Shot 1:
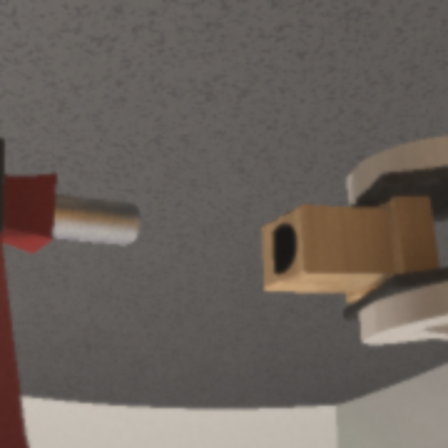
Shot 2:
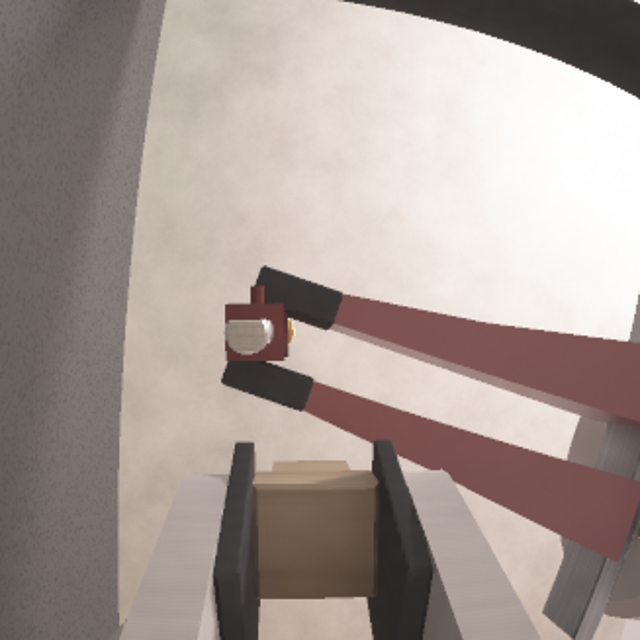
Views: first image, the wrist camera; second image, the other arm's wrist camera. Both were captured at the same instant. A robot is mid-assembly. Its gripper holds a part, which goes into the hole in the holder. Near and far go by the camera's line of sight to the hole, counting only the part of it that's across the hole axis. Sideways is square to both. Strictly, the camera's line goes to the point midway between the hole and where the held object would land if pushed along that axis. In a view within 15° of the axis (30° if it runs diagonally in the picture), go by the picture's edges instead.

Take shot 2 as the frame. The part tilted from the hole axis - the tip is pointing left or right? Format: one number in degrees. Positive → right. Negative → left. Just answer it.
-2
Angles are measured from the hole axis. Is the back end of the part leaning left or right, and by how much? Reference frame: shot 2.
Right, 2°
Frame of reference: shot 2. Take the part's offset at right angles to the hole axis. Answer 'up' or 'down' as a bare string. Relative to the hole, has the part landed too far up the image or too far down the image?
up
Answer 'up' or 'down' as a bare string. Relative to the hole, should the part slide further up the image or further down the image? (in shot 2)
down
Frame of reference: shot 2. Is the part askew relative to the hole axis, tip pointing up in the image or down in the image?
Down
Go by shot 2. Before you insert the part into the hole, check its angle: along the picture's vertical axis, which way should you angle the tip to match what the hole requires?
Up
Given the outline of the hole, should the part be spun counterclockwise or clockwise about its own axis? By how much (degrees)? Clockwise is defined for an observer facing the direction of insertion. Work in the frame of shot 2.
0 deg
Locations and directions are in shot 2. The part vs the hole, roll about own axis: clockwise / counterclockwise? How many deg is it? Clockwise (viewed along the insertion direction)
0 deg
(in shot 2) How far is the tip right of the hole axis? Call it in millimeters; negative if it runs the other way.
-10
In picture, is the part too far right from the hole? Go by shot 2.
No
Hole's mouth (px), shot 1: (281, 248)
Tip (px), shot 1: (132, 223)
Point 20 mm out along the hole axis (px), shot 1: (153, 237)
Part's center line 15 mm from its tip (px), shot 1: (43, 214)
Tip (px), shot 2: (245, 332)
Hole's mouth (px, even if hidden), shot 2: (309, 494)
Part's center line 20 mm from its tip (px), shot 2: (257, 332)
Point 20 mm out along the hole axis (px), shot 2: (306, 469)
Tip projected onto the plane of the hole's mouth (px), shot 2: (239, 328)
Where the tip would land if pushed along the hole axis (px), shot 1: (196, 231)
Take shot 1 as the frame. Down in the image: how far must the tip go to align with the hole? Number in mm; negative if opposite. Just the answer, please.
2
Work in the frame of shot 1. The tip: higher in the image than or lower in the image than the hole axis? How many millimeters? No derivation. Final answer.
2 mm higher
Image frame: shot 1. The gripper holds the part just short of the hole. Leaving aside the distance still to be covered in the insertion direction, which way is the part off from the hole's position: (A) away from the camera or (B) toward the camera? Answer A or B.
A
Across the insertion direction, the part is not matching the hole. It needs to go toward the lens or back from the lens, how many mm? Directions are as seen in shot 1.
Toward the lens, 26 mm.
